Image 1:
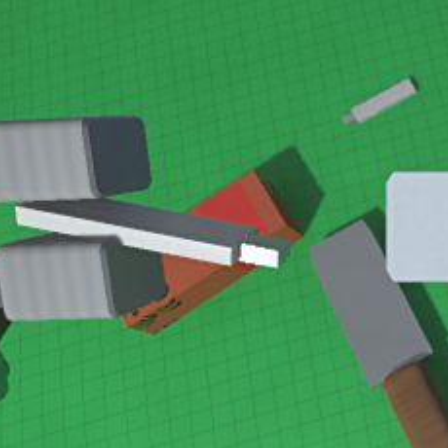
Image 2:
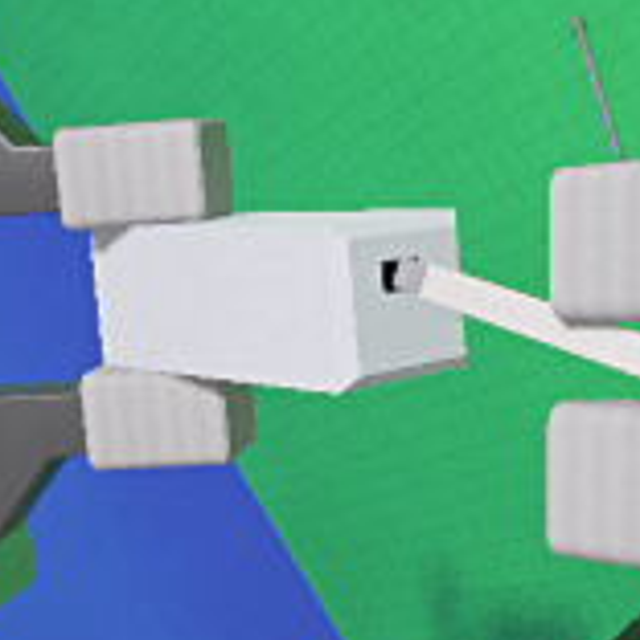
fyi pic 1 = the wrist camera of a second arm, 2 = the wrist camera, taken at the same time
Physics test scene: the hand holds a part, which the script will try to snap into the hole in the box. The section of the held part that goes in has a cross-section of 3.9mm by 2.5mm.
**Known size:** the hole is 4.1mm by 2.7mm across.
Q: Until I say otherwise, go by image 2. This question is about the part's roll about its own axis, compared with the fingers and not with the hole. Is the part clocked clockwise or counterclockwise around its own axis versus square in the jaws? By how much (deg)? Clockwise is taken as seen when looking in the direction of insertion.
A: Hard to tell from this view: somewhere between 27 degrees clockwise and 3 degrees counterclockwise. A closer look or another angle would help.
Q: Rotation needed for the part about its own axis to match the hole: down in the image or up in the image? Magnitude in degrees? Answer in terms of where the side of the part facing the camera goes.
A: Unclear from this view: somewhere between 7 degrees down and 36 degrees down. A closer look or another angle would help.
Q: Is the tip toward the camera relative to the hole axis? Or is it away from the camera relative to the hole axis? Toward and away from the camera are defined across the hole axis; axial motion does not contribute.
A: toward
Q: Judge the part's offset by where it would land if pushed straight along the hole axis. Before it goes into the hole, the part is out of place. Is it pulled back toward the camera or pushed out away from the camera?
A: Pulled back
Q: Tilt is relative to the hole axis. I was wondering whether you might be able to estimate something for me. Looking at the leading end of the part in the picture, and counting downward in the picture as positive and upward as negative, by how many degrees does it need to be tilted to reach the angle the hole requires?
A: +11°
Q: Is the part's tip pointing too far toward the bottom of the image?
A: No
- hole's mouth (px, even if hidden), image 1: (399, 241)
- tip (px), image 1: (284, 253)
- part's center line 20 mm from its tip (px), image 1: (144, 226)
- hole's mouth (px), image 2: (400, 274)
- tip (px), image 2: (414, 275)
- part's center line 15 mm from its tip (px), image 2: (538, 318)
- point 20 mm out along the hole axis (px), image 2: (555, 279)
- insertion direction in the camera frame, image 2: [-0.68, -0.05, 0.73]
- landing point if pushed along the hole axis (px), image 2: (316, 272)
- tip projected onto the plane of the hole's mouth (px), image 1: (378, 254)
